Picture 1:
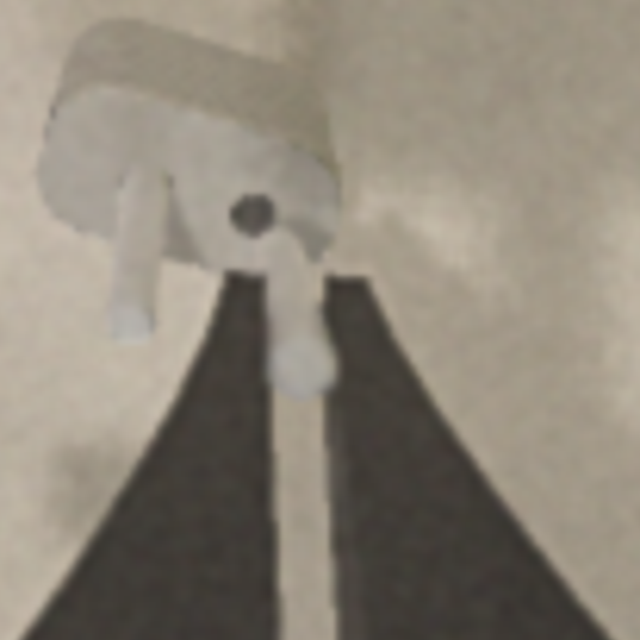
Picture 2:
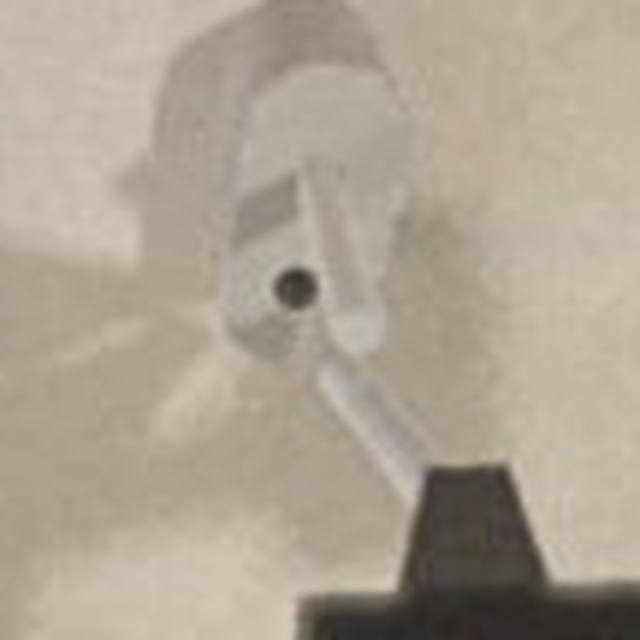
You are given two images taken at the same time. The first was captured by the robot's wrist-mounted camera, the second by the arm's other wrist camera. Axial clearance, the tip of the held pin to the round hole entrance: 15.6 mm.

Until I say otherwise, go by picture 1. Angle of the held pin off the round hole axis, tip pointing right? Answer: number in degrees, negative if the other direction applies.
-1
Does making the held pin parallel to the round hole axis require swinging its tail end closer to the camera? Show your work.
If it were straight, the held pin would be seen about 24° from end-on
It's seen about 11° from end-on
Its tail end leans 24 - 11 = 13° closer to the camera, so its tip points farther from the camera
=> no
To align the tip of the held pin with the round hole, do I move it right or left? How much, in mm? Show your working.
Tip at [278, 251], round hole at [253, 215]
Gap along the axis ≈ 15.6 mm
Pushed straight in, it lands at [273, 192]
Its miss has a component of 21.0 px right
Scale that way ≈ 9.04 px/mm
Offset = 21.0 / 9.04 = 2.3 mm
=> left, 2.3 mm
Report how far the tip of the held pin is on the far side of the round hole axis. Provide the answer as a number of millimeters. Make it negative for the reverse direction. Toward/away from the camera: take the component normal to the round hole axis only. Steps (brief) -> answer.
Picture 1: tip at [278, 251], round hole at [253, 215]
Picture 2: tip at [339, 371], round hole at [296, 289]
Let g be the gap along the axis, d the offset away from picture 1's camera, and s the offset to the right in picture 1
s ≈ 2.3 mm
In picture 1 it looks 3.7 mm out along the axis: 0.39 g + 0.92 d - 0.02 s = 3.7
In picture 2 it looks 9.0 mm out along the axis: 0.45 g + 0.89 s = 9.0
Solving: g = 15.5 mm, d = -2.5 mm
=> -2.5
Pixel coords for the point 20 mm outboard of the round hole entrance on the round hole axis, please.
[257, 294]
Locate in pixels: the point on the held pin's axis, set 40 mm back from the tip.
[299, 349]
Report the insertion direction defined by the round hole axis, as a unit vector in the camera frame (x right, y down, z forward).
[0.01, -0.43, 0.90]
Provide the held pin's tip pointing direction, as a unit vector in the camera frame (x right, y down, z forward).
[0.00, -0.21, 0.98]
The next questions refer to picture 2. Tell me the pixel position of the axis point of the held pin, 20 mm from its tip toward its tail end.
[415, 467]
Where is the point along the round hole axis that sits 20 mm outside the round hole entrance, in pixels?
[315, 379]
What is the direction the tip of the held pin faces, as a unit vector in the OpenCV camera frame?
[-0.37, -0.50, 0.78]
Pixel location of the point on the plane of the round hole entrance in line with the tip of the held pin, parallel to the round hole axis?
[322, 302]
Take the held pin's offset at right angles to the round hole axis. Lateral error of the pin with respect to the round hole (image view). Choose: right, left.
Right
